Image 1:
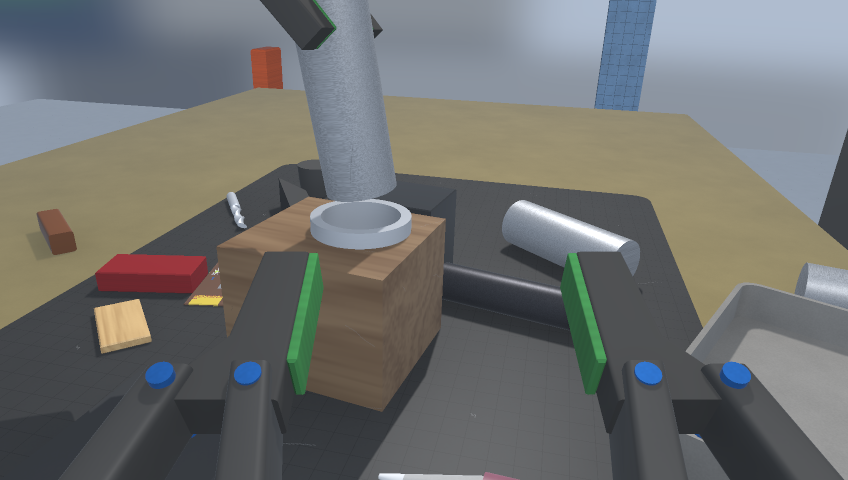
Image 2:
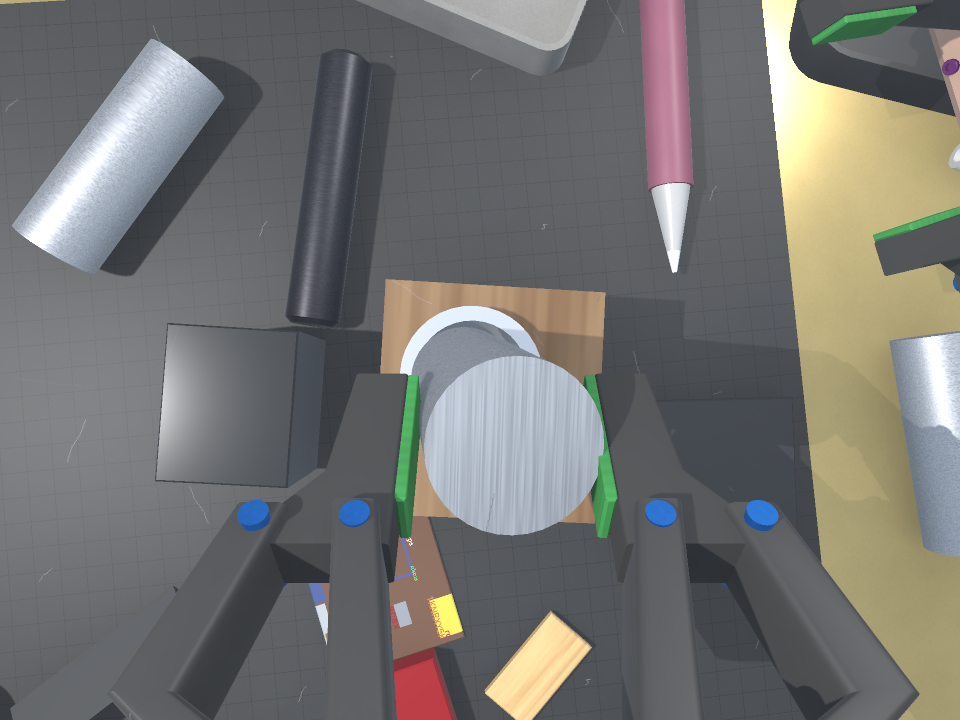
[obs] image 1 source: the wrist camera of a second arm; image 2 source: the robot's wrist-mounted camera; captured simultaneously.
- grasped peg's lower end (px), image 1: x=361, y=188
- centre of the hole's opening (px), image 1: x=361, y=214
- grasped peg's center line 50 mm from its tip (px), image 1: x=340, y=68
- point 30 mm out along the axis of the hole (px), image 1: x=360, y=145
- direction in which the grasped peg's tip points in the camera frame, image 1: [0.13, 0.90, 0.41]
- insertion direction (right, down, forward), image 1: [-0.03, 0.92, 0.39]
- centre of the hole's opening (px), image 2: x=471, y=377
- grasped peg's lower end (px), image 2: x=463, y=379
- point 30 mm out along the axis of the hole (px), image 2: x=476, y=376
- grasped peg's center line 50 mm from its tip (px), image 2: x=488, y=411
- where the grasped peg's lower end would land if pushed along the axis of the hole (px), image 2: x=462, y=379
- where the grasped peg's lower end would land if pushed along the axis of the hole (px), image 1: x=362, y=212
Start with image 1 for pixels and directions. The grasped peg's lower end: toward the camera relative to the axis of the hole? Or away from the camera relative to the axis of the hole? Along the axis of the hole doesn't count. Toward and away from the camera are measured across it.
away
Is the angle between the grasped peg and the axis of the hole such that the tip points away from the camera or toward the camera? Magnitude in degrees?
away, 1°
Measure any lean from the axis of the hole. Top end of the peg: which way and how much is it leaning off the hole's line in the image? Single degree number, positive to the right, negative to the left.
-9°
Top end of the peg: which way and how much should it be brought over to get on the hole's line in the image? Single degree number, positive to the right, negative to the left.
9°
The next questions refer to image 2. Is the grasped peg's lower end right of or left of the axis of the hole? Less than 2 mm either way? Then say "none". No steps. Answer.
left
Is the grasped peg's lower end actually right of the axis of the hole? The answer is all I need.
no
